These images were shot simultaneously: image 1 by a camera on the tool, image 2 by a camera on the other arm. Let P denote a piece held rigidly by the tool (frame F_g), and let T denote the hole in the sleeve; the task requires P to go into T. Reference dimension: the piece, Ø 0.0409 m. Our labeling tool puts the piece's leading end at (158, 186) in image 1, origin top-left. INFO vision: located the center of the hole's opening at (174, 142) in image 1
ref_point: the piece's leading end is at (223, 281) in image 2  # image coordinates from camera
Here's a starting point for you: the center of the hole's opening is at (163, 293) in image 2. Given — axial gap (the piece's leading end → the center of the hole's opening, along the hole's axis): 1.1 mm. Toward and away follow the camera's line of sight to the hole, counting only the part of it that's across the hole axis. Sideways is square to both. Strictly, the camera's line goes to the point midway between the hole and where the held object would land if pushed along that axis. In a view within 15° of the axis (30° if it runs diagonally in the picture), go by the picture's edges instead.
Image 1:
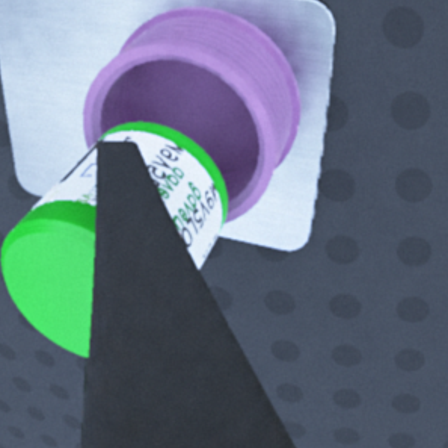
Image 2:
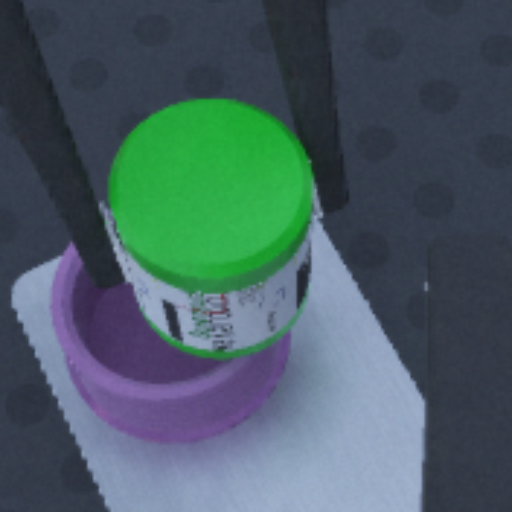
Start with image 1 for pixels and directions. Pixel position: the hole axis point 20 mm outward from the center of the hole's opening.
(145, 181)
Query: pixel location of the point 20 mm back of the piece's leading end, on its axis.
(127, 228)
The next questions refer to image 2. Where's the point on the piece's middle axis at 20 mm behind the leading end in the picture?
(218, 242)
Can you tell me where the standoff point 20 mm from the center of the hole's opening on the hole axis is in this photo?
(150, 254)
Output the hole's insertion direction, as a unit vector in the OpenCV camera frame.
[0.00, 0.37, 0.93]
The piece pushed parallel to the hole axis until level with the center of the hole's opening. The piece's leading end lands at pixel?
(223, 283)
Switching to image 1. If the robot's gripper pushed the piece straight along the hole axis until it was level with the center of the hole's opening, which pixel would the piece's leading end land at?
(160, 184)
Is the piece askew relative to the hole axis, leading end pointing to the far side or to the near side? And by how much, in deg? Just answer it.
Near side, 2.7°
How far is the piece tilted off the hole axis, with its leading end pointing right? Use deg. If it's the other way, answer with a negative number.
0.9
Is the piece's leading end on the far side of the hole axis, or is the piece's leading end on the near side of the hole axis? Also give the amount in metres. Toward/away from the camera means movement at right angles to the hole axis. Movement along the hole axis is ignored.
Far side, 0.014 m
